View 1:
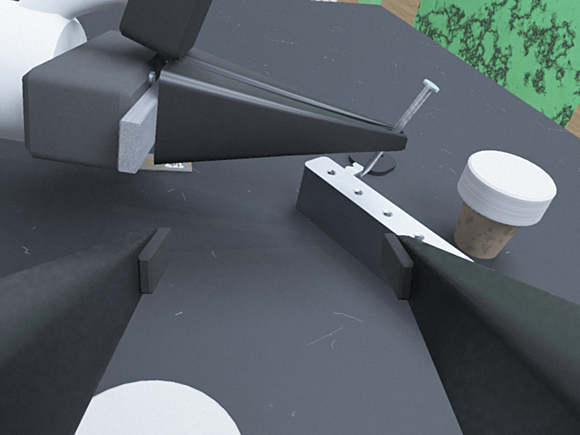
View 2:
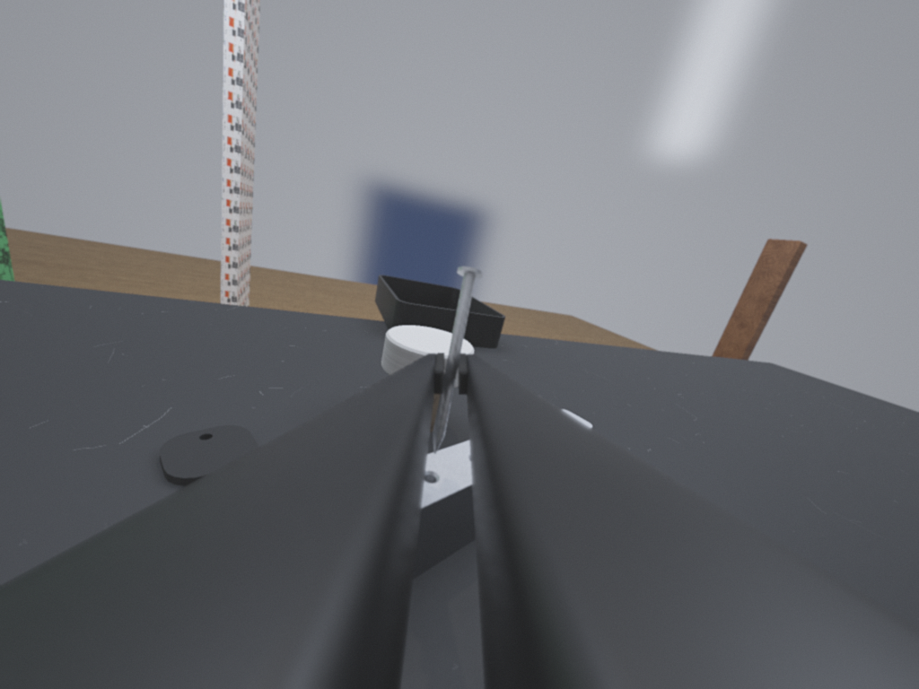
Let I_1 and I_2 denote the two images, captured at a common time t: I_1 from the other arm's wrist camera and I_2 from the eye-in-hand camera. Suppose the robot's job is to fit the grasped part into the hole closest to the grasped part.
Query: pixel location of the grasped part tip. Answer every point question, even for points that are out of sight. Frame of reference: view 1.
(360, 176)

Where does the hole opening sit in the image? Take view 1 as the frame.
(358, 192)

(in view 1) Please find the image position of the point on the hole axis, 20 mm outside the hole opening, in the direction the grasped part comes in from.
(369, 155)

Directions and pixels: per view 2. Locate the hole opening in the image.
(430, 477)

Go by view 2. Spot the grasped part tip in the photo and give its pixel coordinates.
(434, 453)

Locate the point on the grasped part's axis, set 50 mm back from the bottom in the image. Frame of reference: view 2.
(469, 275)

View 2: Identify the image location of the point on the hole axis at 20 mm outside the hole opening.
(445, 415)

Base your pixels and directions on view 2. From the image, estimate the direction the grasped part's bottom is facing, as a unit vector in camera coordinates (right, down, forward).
[-0.19, 0.98, -0.06]

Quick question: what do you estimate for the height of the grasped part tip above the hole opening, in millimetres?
8.5 mm

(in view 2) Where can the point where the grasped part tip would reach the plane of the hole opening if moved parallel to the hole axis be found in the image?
(428, 479)

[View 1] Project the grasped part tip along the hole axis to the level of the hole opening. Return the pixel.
(356, 191)

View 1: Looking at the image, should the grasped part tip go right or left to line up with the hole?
Right

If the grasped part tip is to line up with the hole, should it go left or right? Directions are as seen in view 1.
Right

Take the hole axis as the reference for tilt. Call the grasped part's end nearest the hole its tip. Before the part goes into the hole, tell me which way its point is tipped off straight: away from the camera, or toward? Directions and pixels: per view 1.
Toward

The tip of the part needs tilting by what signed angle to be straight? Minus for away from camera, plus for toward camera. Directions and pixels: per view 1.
-6°

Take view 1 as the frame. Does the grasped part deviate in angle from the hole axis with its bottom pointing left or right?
Left

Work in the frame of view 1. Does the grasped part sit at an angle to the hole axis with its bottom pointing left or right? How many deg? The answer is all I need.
Left, 19 degrees
